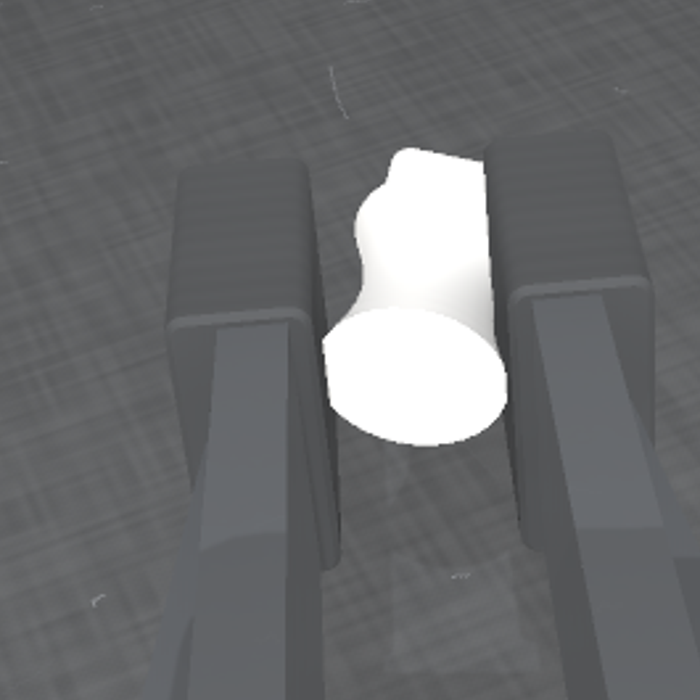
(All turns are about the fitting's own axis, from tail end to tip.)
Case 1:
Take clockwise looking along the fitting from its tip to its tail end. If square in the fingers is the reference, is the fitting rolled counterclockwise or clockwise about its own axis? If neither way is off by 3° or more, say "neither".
Counterclockwise
